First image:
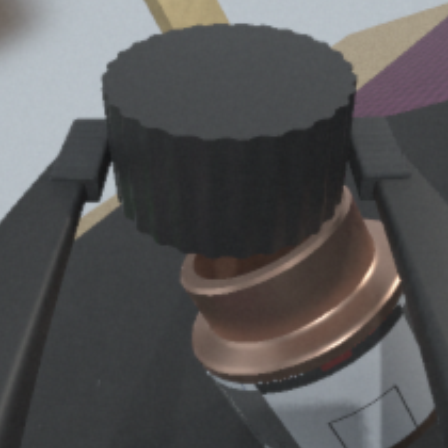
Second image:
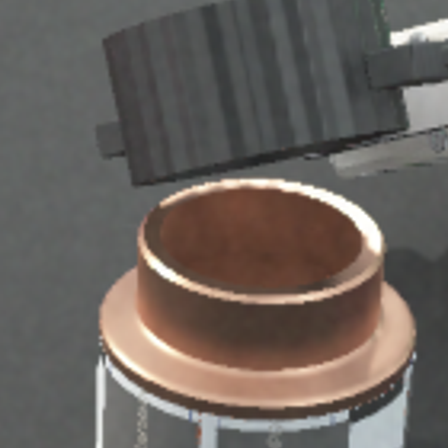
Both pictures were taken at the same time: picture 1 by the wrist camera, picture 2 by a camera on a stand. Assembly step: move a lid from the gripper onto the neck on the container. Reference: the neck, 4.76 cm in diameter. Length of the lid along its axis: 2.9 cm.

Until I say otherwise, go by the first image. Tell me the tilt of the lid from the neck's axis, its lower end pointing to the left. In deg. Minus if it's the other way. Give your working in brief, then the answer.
Lower end at (229, 178)
20 mm back along its center line: (229, 104)
If it were straight, that would be at (188, 104)
The difference has a component of 34.3 px to the right
At about 4.46 px/mm, that's 34.3 / 4.46 = 7.7 mm
Its top leans asin(7.7 / 20) = 23° that way, so its lower end points to the left
=> 23
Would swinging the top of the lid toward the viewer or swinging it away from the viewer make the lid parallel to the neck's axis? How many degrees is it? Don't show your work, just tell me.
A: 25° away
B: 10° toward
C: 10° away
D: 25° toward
A
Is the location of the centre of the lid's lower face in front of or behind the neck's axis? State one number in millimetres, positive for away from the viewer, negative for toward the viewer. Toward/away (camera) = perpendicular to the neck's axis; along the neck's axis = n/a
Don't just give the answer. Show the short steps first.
The first image: lower end at (229, 178), neck at (261, 230)
The second image: lower end at (270, 157), neck at (261, 235)
Let g be the gap along the axis, d the offset away from the first image's camera, and s the offset to the right in the first image
s ≈ -0.4 mm
In the first image it looks 14.5 mm out along the axis: 0.93 g + 0.38 d = 14.5
In the second image it looks 14.9 mm out along the axis: 0.87 g - 0.47 d + 0.14 s = 14.9
Solving: g = 16.3 mm, d = -1.7 mm
=> -1.7
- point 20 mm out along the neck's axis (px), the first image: (223, 162)
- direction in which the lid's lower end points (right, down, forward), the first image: [0.01, 0.87, 0.49]
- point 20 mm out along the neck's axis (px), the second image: (266, 144)
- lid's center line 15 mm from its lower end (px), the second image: (254, 81)
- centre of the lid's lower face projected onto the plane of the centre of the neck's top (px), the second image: (266, 232)
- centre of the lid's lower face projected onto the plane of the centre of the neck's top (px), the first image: (261, 233)
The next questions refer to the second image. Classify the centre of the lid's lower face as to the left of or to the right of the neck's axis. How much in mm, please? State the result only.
0.9 mm right
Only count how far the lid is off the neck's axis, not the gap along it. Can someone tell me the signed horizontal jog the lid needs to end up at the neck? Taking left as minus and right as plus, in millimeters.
-0.9 mm
